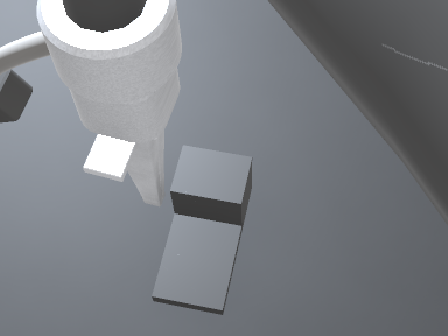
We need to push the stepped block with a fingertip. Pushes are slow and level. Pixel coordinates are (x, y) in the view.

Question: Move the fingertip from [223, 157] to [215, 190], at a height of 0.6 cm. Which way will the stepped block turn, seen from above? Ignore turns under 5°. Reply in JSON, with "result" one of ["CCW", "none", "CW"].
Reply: {"result": "none"}
